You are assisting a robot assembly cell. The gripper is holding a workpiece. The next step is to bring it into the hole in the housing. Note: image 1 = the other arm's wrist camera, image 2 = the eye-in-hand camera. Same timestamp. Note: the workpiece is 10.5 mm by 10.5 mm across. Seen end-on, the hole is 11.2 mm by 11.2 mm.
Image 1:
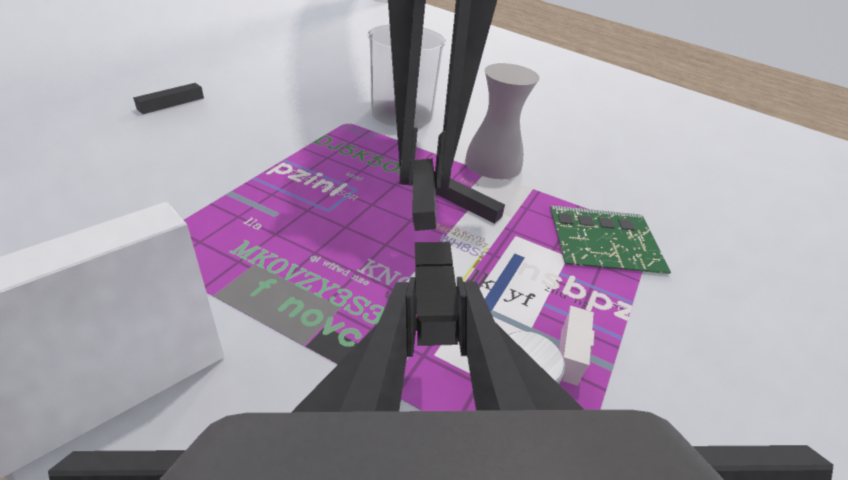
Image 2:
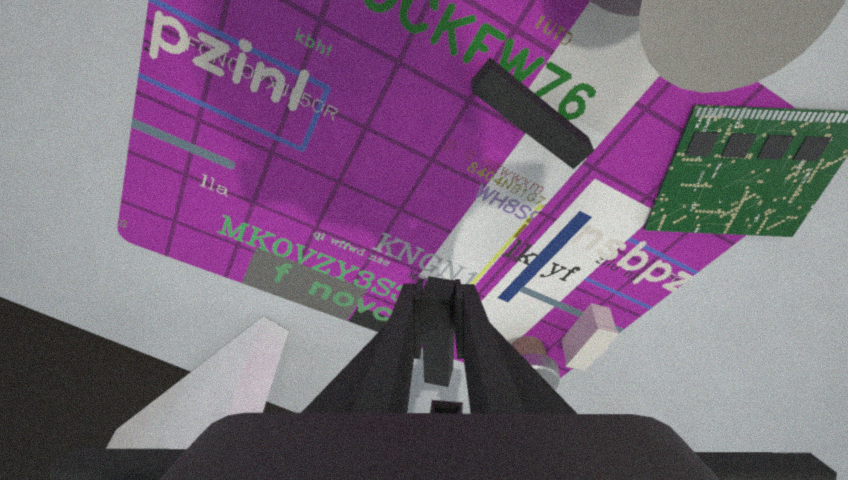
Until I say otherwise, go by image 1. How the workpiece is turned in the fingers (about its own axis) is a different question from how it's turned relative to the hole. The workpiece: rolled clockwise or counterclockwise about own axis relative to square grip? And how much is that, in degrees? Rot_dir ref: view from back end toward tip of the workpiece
clockwise, 13 deg
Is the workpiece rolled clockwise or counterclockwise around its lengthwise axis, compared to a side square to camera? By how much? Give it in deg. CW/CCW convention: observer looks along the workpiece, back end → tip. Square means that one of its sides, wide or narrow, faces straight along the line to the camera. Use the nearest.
clockwise, 6 deg
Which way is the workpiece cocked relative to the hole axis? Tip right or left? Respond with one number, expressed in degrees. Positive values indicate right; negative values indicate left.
-2
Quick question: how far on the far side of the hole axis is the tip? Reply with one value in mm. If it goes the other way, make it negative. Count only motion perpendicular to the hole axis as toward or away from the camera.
0.4
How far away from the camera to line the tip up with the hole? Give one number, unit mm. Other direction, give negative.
-0.4
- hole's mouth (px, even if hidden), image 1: (432, 255)
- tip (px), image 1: (424, 221)
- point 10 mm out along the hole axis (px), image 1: (431, 241)
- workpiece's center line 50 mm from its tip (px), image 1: (424, 168)
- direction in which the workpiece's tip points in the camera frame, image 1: [0.01, 0.62, -0.79]
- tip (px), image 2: (438, 375)
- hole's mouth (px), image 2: (445, 414)
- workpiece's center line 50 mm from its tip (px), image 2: (438, 290)
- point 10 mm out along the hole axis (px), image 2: (445, 400)
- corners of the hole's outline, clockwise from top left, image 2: (434, 402), (458, 404), (456, 426), (431, 423)
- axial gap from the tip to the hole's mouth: 26.9 mm
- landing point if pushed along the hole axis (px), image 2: (440, 412)
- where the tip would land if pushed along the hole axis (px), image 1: (426, 256)
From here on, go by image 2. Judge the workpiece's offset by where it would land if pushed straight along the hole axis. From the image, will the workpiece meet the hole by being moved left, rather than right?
No
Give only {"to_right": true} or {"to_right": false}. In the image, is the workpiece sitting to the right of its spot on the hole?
{"to_right": false}
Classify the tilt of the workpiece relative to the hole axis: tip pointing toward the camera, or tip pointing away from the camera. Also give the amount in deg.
away, 2 deg
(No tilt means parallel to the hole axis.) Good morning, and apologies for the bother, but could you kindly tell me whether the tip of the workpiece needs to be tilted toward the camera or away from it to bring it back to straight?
Toward
